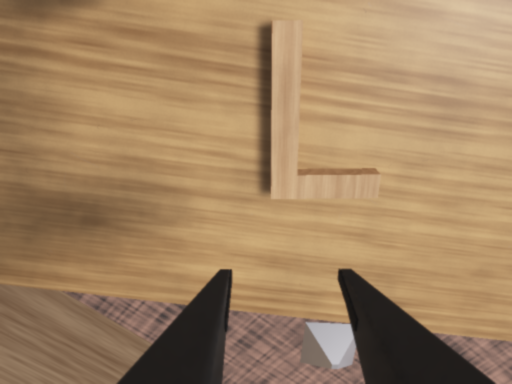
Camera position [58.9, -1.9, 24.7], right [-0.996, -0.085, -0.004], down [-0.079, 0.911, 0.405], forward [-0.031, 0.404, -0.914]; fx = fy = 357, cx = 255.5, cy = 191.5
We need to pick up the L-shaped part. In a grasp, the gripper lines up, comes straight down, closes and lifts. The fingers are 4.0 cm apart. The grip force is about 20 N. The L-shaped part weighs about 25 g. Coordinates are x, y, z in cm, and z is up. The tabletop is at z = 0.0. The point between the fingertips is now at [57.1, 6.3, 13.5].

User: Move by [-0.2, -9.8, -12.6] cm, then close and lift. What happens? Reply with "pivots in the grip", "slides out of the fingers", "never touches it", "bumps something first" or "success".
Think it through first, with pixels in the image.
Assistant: Open fingertips: [259, 7] and [327, 7]
Their height above the table: 0.9 cm
Way in: clear.
Between the pads: nothing. They close 0.4 cm to the side of it.
Answer: never touches it

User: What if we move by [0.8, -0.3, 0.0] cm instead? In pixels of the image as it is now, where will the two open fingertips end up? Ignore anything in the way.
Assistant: [211, 265] and [318, 264]

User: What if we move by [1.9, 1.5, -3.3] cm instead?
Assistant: [194, 255] and [278, 255]

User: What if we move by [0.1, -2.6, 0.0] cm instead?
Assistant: [234, 213] and [348, 213]

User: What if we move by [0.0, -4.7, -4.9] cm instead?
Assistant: [245, 121] and [334, 121]
